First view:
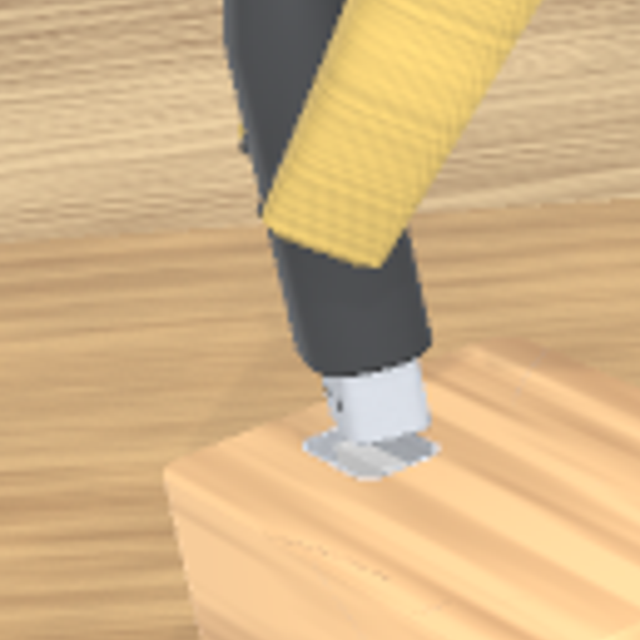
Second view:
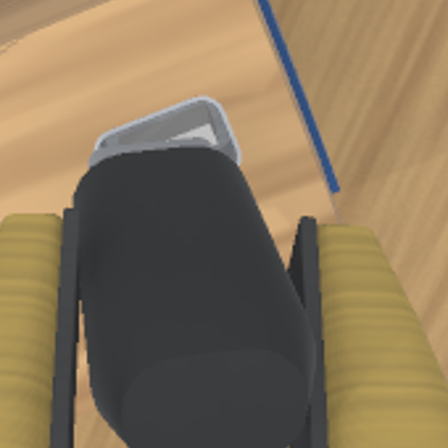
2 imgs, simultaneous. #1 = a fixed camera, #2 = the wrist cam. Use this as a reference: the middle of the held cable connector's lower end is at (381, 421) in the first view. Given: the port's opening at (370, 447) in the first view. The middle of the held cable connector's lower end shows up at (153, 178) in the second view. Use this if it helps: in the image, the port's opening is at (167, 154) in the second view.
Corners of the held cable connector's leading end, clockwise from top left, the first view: (327, 414), (405, 393), (436, 428), (355, 449)
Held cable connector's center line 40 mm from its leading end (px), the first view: (289, 16)
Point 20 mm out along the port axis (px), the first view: (333, 256)
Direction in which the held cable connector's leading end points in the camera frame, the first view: [0.13, 0.91, 0.39]
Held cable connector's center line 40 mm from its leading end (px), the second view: (207, 380)
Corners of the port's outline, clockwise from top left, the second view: (91, 141), (212, 94), (243, 167), (124, 212)
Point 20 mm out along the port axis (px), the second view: (172, 238)
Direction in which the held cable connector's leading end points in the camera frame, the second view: [-0.10, -0.42, 0.90]
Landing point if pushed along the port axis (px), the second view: (152, 167)
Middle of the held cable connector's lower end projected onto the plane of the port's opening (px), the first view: (387, 450)
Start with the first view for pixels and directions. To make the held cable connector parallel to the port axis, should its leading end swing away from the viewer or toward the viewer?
Away
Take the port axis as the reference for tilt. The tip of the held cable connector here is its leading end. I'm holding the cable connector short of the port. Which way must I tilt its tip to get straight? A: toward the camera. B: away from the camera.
B
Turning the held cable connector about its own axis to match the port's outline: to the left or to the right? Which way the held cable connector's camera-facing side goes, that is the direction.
Right
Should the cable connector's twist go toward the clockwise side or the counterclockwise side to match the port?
counterclockwise
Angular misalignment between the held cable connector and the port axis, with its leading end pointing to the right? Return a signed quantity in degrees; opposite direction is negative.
2
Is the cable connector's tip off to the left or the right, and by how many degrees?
The right, 2°
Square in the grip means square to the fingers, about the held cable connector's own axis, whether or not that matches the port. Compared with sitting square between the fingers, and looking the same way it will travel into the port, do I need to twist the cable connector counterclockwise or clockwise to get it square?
clockwise
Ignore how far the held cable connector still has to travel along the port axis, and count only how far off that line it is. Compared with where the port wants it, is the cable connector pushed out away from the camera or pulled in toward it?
Pulled in
